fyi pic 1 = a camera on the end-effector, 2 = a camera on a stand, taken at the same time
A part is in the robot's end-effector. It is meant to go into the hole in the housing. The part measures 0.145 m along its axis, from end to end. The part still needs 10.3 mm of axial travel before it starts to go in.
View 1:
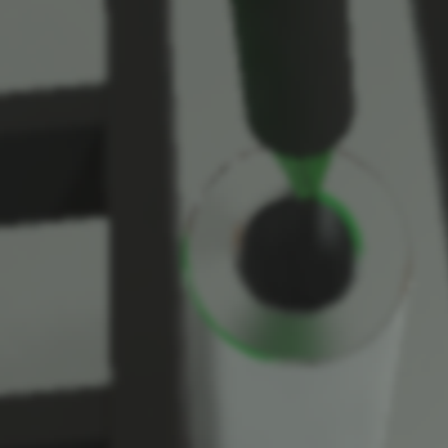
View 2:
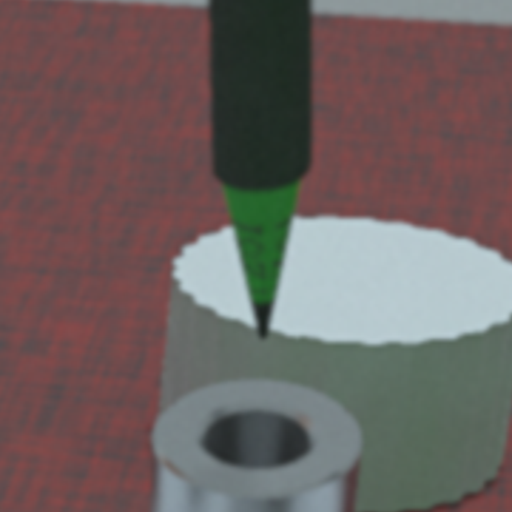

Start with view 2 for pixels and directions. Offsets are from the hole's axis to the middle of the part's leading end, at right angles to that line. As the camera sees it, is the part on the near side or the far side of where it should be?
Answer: the far side
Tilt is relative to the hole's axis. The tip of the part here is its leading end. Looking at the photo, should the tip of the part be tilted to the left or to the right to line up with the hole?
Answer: To the left.
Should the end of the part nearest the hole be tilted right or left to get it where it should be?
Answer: left
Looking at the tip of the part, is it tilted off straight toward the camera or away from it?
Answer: Away
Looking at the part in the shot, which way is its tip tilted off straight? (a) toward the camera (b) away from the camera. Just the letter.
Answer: b
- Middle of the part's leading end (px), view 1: (309, 205)
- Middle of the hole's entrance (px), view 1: (297, 250)
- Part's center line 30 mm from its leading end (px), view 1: (292, 37)
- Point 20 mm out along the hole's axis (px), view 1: (303, 163)
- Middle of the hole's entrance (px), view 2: (256, 434)
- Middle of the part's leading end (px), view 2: (263, 336)
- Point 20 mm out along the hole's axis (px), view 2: (270, 248)
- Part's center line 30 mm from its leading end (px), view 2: (260, 46)
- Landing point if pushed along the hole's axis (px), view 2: (256, 430)
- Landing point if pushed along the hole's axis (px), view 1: (306, 249)
